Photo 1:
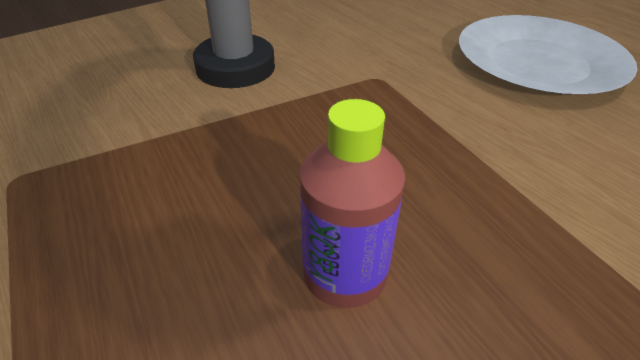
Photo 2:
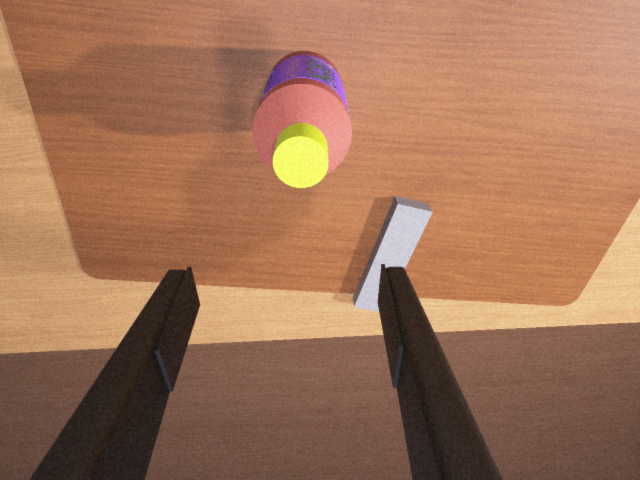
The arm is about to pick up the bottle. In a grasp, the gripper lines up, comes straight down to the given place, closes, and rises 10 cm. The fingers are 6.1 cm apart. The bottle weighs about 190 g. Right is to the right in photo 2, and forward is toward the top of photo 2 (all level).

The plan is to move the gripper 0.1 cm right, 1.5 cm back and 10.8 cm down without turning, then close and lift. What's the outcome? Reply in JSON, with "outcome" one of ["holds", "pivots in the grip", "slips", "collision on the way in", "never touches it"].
{"outcome": "slips"}

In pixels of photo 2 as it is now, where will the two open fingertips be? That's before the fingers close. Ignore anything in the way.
[246, 178] and [353, 177]
